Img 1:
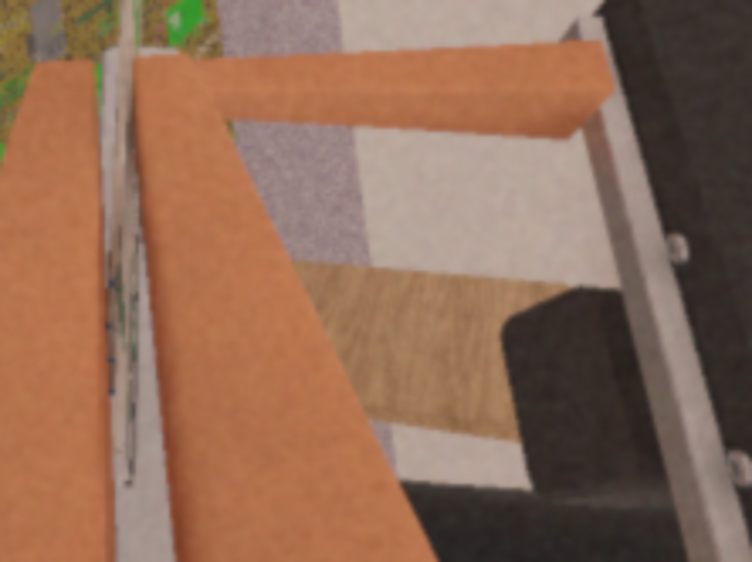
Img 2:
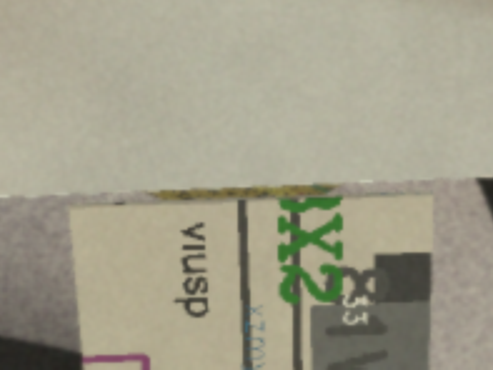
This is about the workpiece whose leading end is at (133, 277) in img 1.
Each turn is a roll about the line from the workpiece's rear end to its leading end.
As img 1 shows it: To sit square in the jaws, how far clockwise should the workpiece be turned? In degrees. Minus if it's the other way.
-6.4
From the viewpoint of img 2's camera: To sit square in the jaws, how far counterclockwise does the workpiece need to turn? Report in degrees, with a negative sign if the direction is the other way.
-6.4
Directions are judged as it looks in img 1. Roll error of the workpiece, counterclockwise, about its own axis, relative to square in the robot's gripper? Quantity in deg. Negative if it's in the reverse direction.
-6.4
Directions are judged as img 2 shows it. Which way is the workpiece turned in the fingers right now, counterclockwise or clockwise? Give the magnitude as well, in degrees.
6.4° counterclockwise
